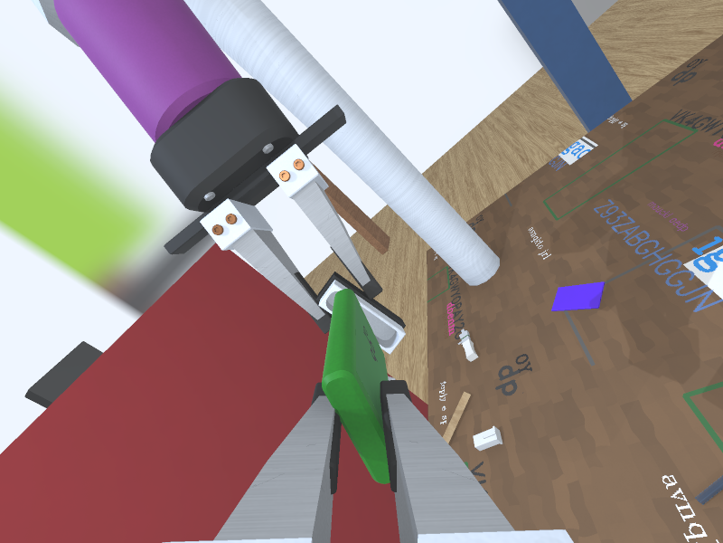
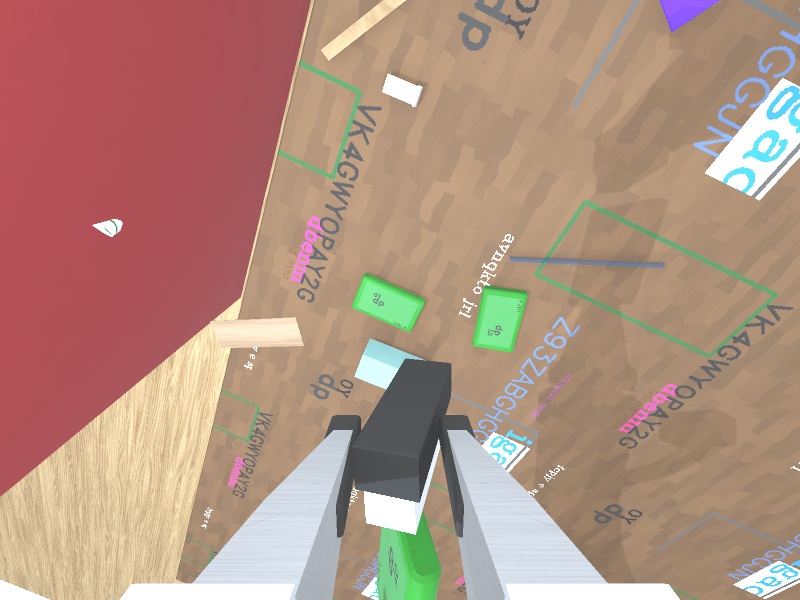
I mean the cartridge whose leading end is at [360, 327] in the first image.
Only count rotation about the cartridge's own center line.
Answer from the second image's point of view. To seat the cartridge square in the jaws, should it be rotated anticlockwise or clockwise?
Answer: Anticlockwise
